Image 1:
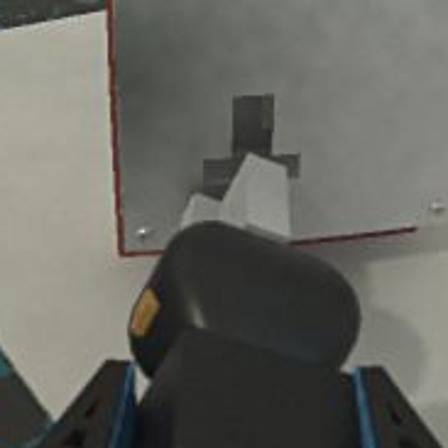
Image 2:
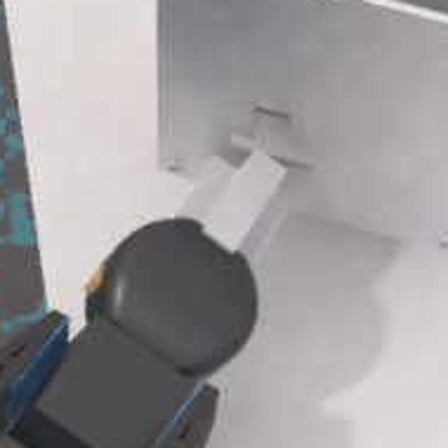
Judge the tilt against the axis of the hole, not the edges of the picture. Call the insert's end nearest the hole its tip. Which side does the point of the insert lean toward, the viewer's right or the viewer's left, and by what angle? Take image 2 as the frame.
The viewer's right, 10°
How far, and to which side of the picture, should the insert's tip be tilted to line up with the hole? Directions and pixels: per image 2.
10° to the left
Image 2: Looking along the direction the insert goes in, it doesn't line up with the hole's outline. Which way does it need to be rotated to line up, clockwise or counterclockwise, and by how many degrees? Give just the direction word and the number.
counterclockwise 23
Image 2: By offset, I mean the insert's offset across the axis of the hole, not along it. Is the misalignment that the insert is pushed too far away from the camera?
Yes
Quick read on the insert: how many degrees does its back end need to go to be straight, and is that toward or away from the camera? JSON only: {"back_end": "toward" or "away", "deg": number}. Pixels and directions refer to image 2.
{"back_end": "toward", "deg": 4}
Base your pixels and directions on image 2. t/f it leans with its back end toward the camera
false
